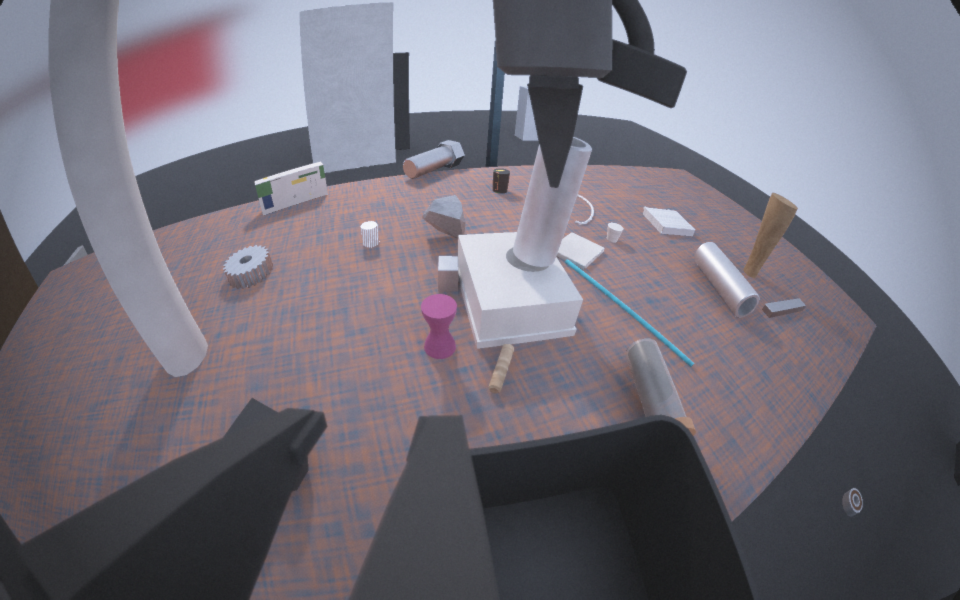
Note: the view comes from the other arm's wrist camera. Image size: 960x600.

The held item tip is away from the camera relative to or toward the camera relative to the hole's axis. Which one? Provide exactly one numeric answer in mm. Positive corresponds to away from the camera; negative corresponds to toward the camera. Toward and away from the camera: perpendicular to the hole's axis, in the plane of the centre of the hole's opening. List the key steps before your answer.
Tip at [534, 253], hole at [528, 258]
Gap along the axis ≈ 9.4 mm
Pushed straight in, it lands at [532, 263]
Its miss has a component of 4.5 px toward the camera
Scale that way ≈ 0.71 px/mm
Offset = 4.5 / 0.71 = 6.3 mm
Answer: -6.3
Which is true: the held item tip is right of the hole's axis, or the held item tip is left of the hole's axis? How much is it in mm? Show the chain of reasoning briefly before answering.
Tip at [534, 253], hole at [528, 258]
Gap along the axis ≈ 9.4 mm
Pushed straight in, it lands at [532, 263]
Its miss has a component of 4.7 px right
Scale that way ≈ 1.28 px/mm
Offset = 4.7 / 1.28 = 3.7 mm
Answer: right, 3.7 mm
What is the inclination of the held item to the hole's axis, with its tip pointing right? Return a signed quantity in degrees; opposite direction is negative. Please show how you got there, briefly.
Tip at [534, 253]
50 mm back along its center line: [551, 194]
If it were straight, that would be at [544, 192]
The difference has a component of 7.3 px right
At about 1.47 px/mm, that's 7.3 / 1.47 = 5.0 mm
Its back end leans asin(5.0 / 50) = 6° that way, so its tip points left
Answer: -6
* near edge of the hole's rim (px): [526, 271]
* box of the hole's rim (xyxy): [505, 245, 551, 271]
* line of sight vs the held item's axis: 57°
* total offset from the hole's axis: 7.3 mm
